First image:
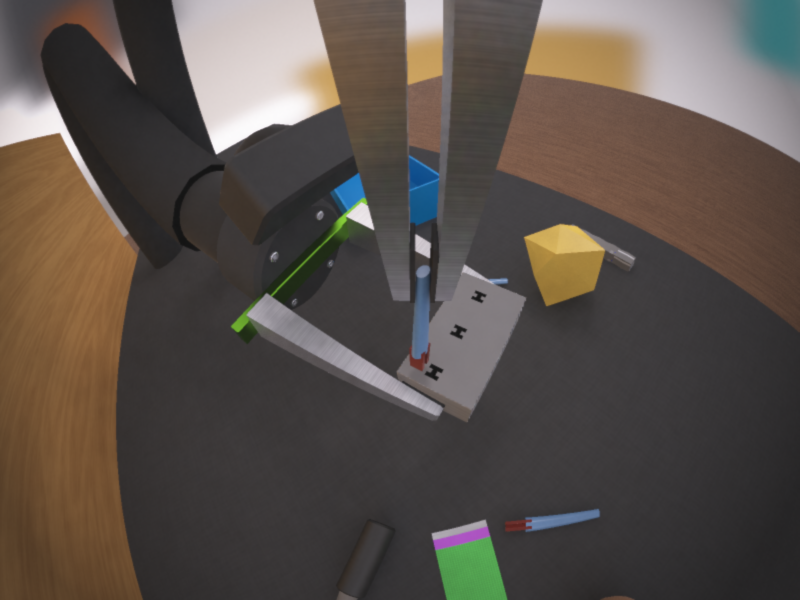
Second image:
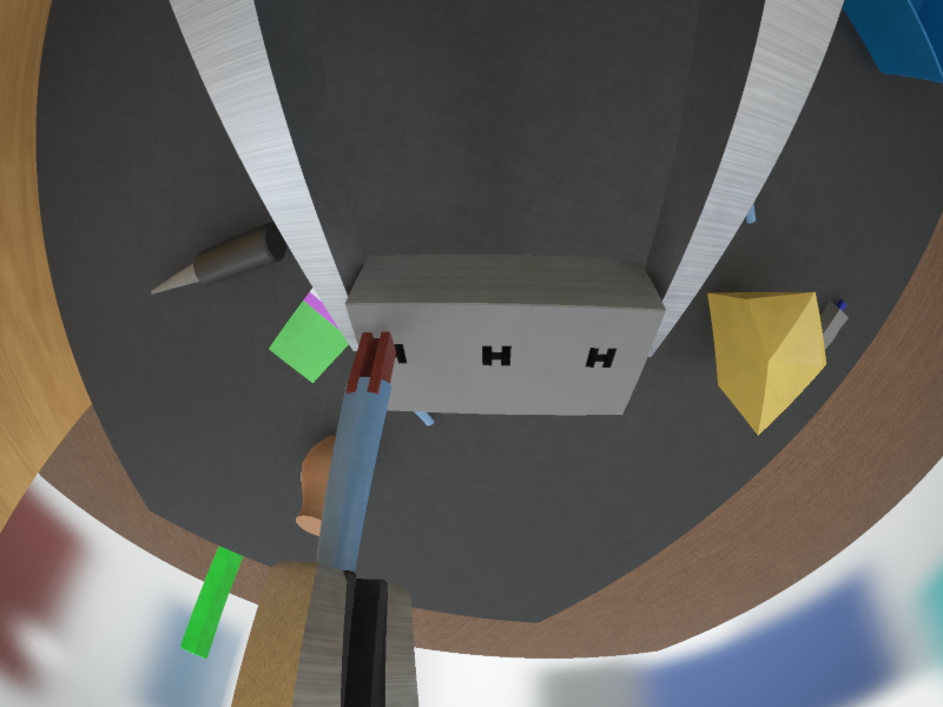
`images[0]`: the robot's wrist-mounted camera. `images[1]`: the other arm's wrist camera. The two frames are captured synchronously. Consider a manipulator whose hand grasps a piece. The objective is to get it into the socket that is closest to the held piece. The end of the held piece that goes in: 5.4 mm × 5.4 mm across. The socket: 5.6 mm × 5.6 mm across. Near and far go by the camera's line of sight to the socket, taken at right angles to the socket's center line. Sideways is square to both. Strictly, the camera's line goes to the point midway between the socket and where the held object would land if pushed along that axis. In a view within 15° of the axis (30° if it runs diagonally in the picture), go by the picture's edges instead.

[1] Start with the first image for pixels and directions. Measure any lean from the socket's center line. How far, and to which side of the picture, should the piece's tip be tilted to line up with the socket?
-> 3° to the right
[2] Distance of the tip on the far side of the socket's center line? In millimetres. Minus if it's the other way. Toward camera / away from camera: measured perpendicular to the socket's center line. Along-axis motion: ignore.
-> 3
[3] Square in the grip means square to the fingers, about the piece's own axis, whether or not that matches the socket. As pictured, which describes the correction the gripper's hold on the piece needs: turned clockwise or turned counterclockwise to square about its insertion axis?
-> It needs to be turned counterclockwise.
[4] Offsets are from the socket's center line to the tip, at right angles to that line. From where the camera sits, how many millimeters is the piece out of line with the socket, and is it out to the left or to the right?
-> 6 mm, to the left
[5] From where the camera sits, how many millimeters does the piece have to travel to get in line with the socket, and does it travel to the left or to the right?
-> 6 mm, to the right
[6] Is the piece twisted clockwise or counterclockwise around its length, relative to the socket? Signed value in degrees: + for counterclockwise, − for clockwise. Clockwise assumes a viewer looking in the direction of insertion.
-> 2
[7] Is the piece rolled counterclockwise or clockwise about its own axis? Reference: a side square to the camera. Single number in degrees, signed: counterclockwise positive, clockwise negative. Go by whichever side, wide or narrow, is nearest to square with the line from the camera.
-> -26
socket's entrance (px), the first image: (434, 372)
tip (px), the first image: (419, 363)
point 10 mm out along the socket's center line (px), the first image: (434, 360)
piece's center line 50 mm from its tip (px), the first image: (422, 275)
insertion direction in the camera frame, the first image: [0.08, 0.61, 0.79]
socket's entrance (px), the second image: (391, 353)
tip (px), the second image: (379, 341)
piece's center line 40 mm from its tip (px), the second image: (336, 560)
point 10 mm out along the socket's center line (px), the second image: (381, 392)
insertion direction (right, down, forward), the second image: [0.05, -0.71, 0.70]
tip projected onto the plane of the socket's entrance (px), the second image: (383, 331)
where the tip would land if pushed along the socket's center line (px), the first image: (419, 366)
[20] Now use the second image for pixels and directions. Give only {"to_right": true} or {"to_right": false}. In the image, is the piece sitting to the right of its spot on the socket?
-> {"to_right": false}
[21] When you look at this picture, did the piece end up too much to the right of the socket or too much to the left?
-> left
